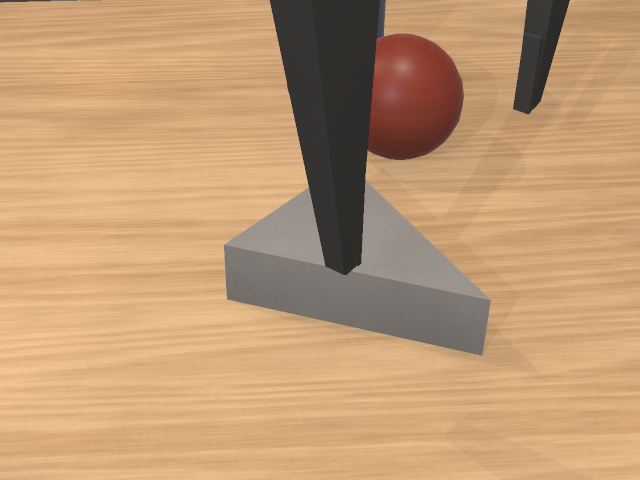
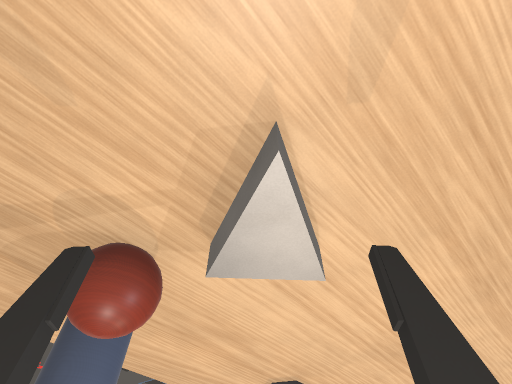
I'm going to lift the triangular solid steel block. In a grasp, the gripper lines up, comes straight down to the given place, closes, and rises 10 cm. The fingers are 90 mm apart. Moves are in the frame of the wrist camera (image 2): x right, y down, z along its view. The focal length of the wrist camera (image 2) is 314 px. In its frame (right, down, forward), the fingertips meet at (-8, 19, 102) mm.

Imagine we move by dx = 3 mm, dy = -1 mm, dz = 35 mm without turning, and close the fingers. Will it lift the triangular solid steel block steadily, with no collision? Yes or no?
Yes

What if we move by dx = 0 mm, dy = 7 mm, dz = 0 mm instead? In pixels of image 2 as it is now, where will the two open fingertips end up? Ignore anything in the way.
(92, 272) and (369, 272)

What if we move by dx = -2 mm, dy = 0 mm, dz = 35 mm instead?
(129, 236) and (336, 235)

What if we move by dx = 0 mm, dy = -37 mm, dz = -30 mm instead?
(24, 114) and (418, 110)

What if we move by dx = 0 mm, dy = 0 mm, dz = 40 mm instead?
(138, 234) and (337, 233)

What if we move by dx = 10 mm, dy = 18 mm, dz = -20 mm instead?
(90, 334) and (433, 334)
